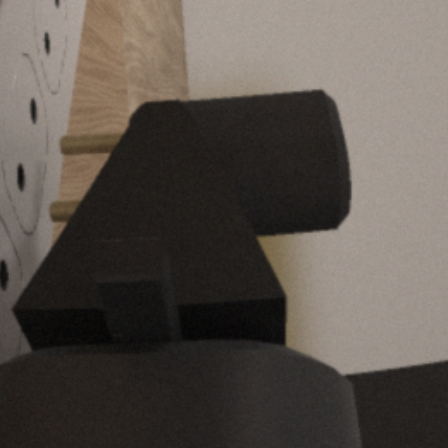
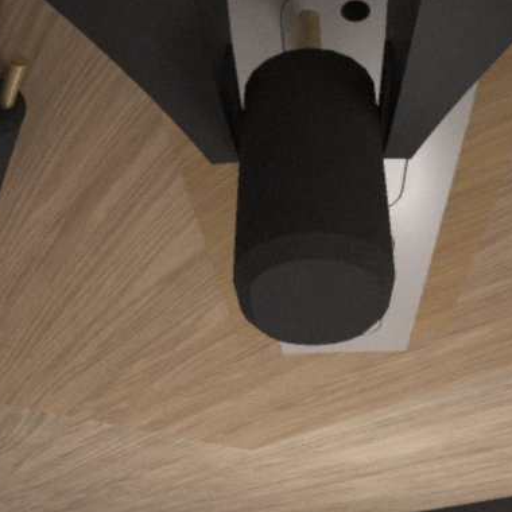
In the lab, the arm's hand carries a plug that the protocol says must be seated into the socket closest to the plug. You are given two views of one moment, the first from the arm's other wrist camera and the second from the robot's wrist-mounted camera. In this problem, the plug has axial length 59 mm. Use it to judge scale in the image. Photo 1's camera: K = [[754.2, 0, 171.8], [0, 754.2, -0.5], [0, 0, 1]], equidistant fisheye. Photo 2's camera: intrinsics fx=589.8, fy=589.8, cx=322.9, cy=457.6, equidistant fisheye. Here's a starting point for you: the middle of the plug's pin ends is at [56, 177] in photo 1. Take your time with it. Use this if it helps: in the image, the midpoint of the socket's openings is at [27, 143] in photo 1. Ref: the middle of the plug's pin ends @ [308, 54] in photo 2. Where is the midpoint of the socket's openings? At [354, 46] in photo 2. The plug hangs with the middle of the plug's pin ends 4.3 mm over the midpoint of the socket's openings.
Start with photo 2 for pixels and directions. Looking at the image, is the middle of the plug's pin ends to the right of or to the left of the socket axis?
Left
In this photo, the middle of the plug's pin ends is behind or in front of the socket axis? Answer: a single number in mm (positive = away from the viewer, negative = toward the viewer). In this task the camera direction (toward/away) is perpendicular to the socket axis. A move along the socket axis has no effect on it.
-2.0
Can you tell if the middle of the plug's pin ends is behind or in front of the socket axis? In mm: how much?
2.0 mm in front
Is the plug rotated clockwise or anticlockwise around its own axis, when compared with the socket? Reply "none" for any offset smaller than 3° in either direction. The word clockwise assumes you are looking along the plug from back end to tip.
none
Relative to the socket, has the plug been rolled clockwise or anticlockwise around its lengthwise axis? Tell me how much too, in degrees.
1.0° clockwise
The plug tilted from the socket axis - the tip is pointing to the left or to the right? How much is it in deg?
0.0°
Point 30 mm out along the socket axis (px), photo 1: [173, 134]
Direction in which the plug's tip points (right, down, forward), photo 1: [-0.99, 0.08, 0.06]
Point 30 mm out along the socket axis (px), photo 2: [364, 145]
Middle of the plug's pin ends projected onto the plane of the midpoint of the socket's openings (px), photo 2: [308, 42]
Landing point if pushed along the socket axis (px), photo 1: [36, 178]
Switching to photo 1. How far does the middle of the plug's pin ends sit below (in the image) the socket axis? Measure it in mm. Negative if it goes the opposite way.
+7.5
